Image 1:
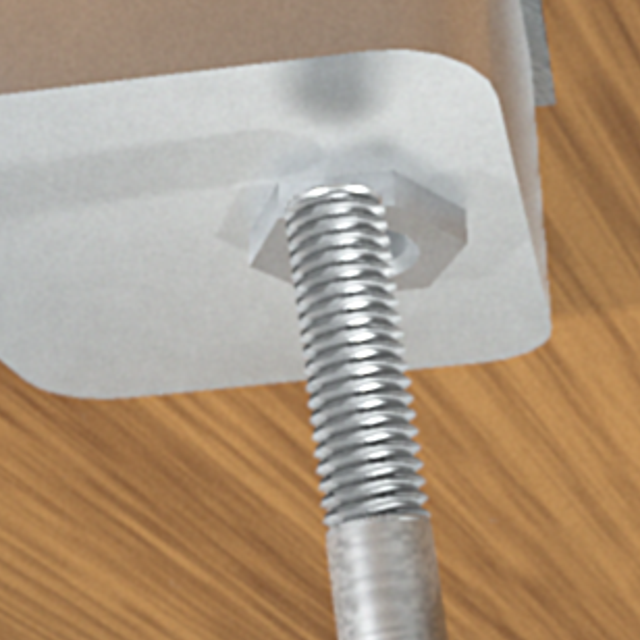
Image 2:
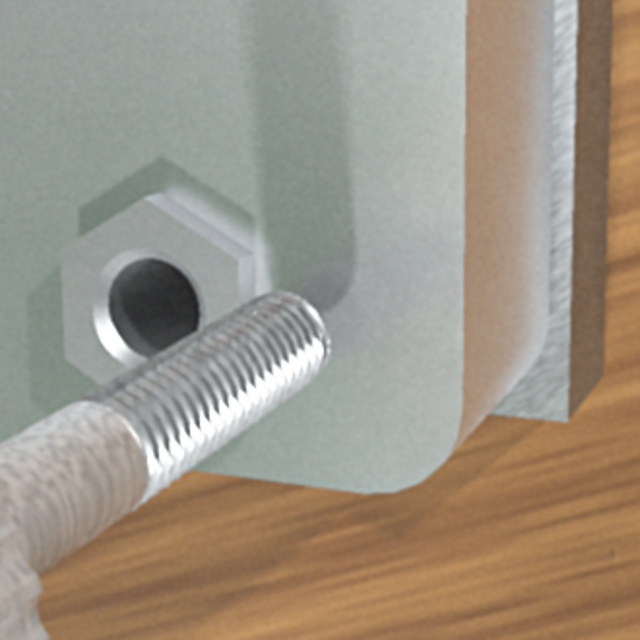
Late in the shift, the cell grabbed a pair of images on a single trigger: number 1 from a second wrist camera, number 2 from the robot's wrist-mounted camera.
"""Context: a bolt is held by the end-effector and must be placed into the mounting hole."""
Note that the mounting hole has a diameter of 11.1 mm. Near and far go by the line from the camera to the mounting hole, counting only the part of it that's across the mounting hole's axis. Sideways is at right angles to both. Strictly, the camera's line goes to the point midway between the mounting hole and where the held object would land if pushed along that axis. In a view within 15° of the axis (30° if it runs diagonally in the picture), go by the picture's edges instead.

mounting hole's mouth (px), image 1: (357, 254)
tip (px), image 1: (333, 202)
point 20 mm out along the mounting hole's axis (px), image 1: (361, 428)
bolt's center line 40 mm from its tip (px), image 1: (389, 609)
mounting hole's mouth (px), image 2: (148, 311)
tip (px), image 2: (286, 337)
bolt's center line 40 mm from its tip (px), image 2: (41, 495)
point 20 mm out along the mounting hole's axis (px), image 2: (48, 354)
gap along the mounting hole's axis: 2.1 mm
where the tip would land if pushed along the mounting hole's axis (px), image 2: (294, 333)
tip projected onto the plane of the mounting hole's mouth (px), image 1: (332, 183)
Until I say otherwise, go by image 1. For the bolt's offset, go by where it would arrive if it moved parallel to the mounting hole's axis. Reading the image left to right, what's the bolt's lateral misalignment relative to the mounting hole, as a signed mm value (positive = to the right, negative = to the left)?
-2.4 mm
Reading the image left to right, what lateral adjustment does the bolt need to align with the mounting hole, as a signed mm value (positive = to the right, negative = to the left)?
+2.4 mm
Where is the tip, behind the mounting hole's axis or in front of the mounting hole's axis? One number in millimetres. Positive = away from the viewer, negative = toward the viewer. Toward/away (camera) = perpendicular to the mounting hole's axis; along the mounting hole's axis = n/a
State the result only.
-16.4
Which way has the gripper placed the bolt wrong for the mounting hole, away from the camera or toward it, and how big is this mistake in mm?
Toward the camera, 16.4 mm.
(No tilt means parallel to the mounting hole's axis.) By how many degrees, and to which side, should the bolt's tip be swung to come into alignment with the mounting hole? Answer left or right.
6 degrees, right
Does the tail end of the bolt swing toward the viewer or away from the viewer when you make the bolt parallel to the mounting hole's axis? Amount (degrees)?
toward, 4°
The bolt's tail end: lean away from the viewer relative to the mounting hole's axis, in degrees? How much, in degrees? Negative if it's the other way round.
4
